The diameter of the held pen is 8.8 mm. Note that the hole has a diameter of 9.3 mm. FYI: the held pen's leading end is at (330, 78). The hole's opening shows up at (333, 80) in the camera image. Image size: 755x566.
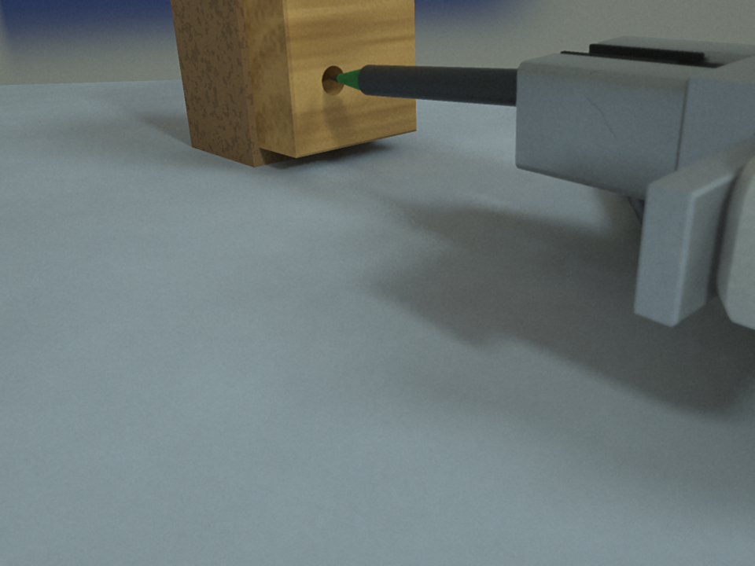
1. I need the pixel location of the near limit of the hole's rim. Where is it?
(321, 79)

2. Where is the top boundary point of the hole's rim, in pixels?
(335, 65)

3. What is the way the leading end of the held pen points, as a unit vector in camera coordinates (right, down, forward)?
[-0.65, -0.24, 0.72]

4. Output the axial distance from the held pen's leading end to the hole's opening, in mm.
5.2 mm

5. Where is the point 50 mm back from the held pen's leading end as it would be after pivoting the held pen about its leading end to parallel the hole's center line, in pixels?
(444, 93)

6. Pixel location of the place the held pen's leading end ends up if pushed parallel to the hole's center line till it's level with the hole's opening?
(321, 76)

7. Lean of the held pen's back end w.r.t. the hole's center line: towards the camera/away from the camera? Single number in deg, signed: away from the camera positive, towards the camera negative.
0

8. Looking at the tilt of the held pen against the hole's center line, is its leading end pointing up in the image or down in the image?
down

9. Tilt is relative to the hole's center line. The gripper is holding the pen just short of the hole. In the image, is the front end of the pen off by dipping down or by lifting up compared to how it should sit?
down

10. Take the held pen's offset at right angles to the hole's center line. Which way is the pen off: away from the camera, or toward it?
toward

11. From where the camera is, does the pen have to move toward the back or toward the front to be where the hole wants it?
back

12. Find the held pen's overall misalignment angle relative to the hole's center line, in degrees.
3 degrees
